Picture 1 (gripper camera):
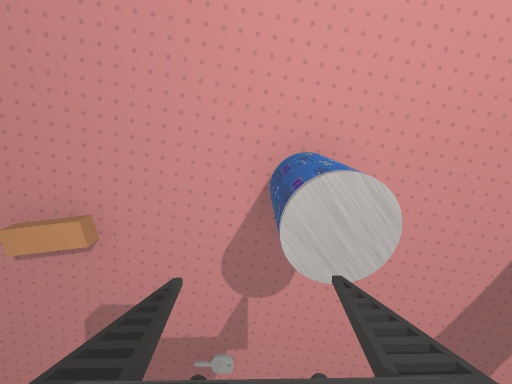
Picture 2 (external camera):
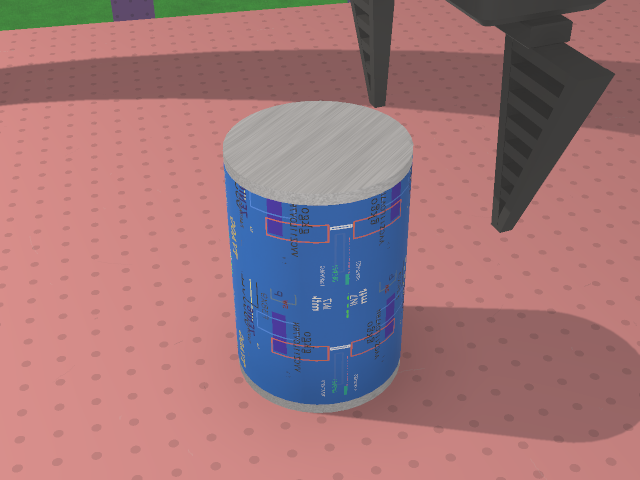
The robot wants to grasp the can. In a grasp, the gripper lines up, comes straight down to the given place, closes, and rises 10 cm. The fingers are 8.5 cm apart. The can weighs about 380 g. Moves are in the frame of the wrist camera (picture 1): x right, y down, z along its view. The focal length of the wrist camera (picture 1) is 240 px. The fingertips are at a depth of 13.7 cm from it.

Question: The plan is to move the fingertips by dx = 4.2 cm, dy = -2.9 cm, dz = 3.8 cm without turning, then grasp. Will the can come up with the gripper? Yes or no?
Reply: No

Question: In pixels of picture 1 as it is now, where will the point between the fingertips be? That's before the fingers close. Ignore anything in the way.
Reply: (314, 221)

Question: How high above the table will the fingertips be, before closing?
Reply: 8.2 cm
